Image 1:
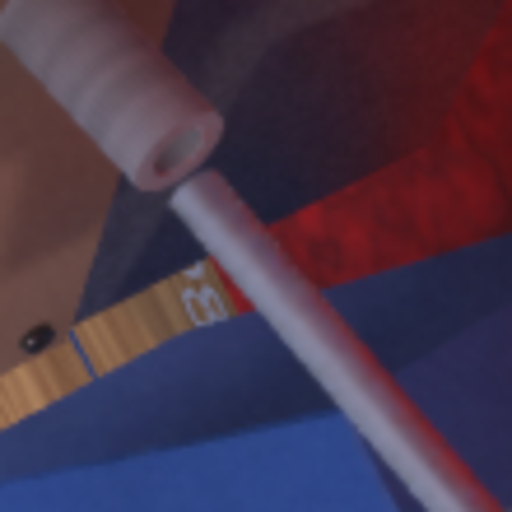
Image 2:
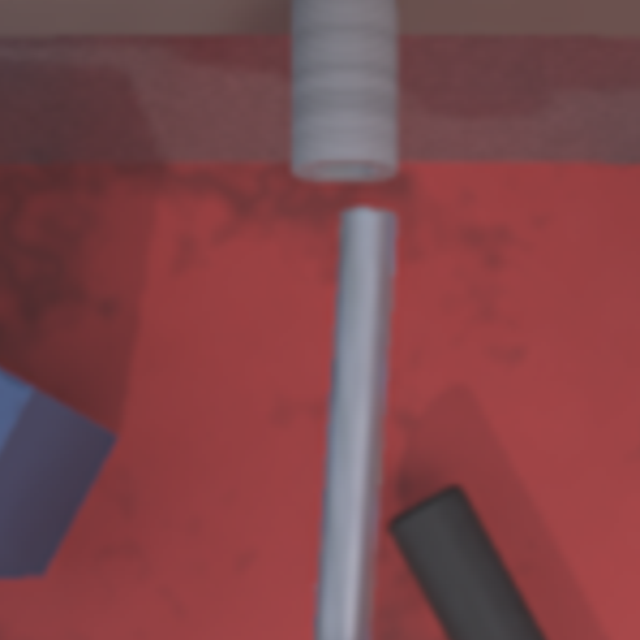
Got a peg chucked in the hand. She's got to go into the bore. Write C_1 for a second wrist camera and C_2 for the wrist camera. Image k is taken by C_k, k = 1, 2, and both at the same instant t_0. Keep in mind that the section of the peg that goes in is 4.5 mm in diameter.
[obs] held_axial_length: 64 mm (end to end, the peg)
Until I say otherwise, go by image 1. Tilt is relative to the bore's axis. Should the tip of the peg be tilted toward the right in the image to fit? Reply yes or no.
no
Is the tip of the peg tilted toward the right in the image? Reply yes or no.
yes
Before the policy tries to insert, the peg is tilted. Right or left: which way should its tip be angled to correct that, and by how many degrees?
Left, 2.5 degrees
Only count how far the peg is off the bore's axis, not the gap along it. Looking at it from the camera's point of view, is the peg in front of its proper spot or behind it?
front
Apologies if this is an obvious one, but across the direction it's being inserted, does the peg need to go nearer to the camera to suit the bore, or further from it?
further
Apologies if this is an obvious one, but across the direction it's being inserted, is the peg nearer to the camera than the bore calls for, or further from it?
nearer
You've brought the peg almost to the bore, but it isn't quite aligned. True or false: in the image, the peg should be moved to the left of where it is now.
False
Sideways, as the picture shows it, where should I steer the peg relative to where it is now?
Further right
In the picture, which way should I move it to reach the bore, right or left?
right
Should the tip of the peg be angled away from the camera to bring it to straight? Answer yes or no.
yes
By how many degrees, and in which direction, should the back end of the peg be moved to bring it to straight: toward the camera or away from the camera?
2.9°, toward the camera
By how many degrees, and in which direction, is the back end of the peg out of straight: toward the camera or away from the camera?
2.9°, away from the camera
